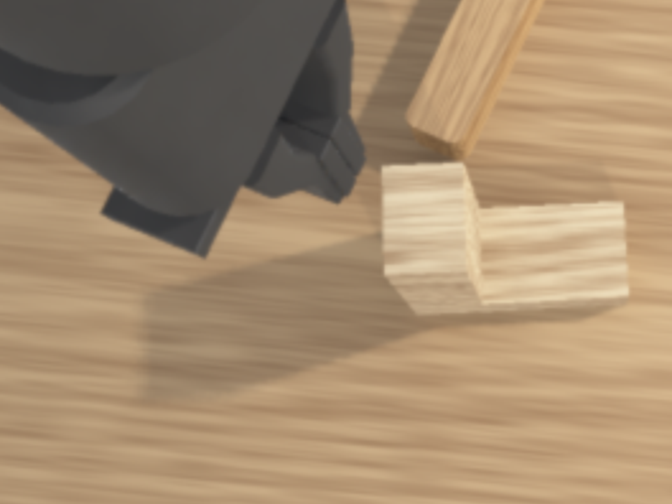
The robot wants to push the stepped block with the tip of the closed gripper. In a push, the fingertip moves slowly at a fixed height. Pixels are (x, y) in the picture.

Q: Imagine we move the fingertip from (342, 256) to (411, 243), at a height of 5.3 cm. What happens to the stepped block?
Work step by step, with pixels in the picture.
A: In the picture, it goes mostly right.
The center of mass is at (475, 248). Projected to the push's height, it's at (468, 232).
The push's line passes through the center of mass.
Pushing right, through the center of mass, slides it with almost no turn.
Answer: It slides along with almost no turn.
